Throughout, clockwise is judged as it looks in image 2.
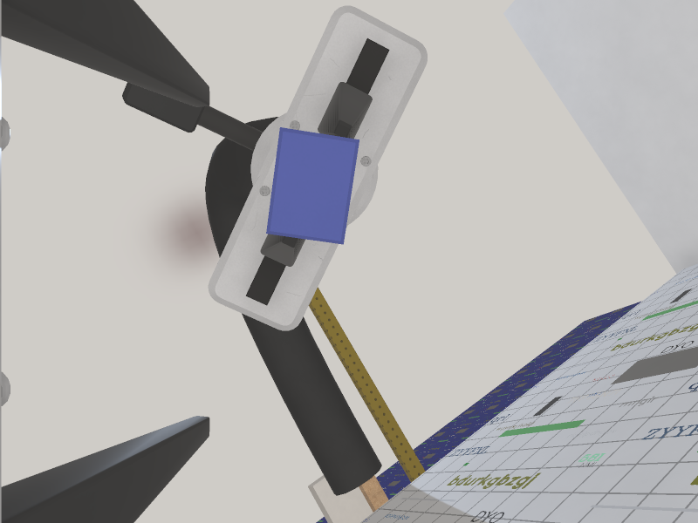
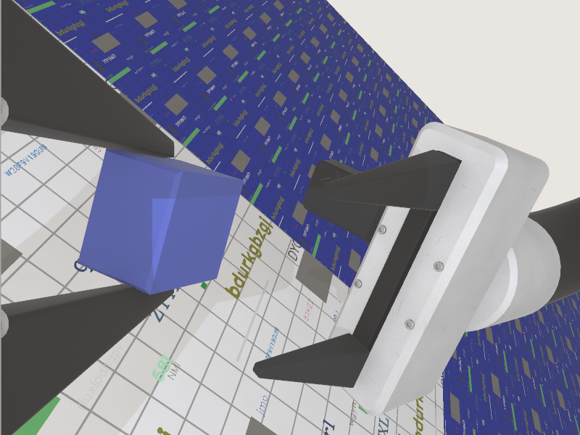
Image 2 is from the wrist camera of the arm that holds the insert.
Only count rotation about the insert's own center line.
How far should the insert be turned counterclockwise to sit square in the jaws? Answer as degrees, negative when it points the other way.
17

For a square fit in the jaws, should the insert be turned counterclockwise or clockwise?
Counterclockwise
